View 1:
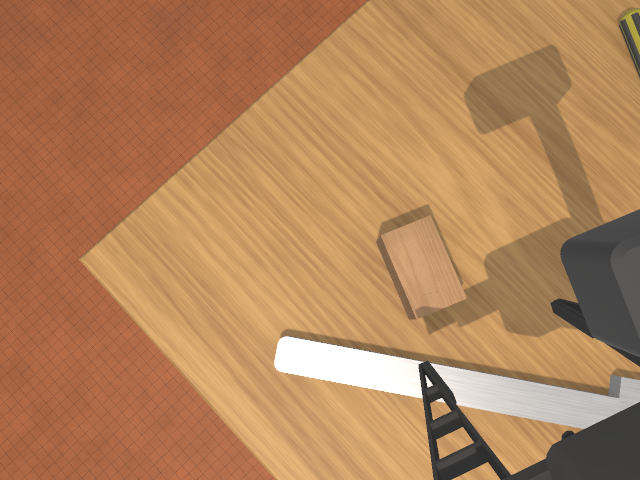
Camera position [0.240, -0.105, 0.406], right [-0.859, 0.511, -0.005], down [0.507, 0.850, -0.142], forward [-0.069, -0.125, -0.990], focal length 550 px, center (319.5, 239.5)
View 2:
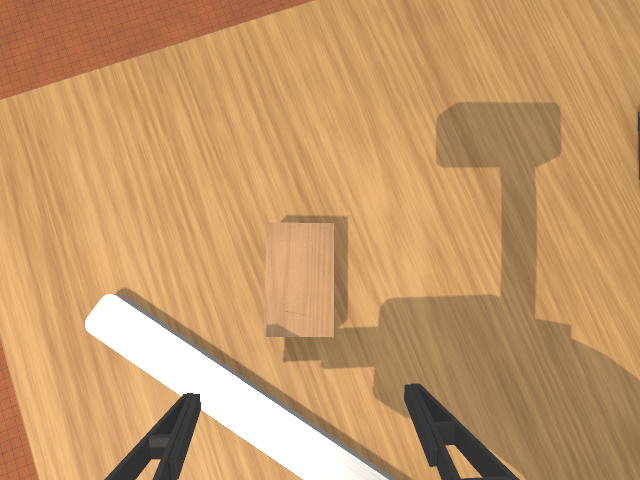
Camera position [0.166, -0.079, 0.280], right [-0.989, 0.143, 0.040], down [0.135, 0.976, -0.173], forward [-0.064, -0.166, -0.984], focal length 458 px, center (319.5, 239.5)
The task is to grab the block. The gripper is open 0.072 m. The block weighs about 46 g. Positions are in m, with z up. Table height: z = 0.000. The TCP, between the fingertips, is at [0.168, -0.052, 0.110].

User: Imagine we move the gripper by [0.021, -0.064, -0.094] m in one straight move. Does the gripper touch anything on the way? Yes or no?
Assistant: Yes

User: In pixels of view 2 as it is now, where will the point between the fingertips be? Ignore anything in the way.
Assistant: [251, 261]

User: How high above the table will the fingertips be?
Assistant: 0.017 m
